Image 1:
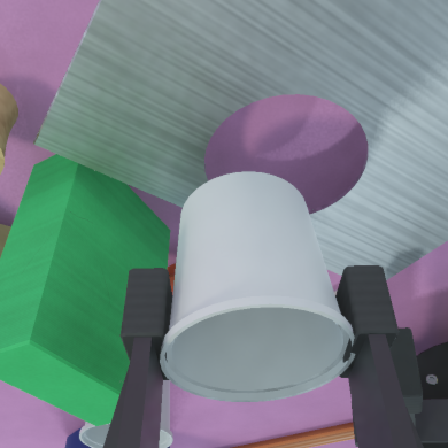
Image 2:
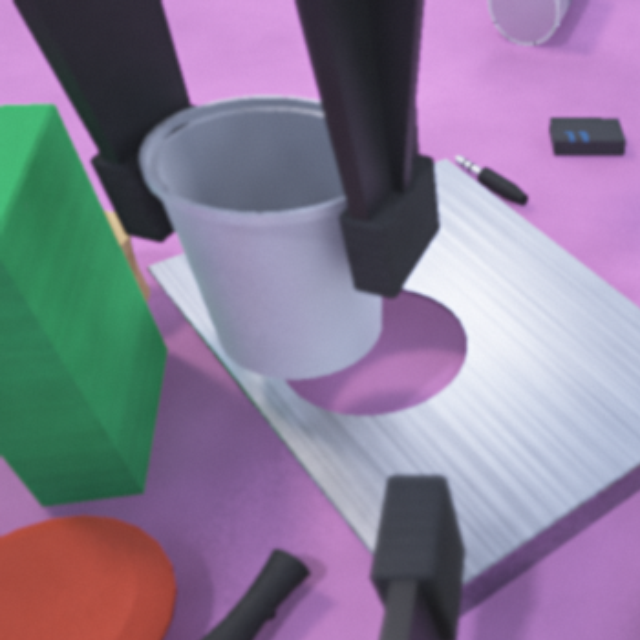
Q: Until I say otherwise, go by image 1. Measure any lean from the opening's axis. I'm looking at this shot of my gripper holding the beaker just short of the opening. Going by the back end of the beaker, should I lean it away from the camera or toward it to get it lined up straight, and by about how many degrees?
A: Away from the camera, 2°

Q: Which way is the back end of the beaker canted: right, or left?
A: It's canted right.

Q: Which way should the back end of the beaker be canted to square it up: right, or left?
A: It should be canted left.

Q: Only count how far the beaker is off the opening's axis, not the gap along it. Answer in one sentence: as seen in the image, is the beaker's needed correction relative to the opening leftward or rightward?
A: Its needed correction is rightward.

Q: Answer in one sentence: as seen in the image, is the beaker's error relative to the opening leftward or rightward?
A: Its error is leftward.

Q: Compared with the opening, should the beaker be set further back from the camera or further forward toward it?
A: Further forward

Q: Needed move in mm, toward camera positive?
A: 8.6 mm
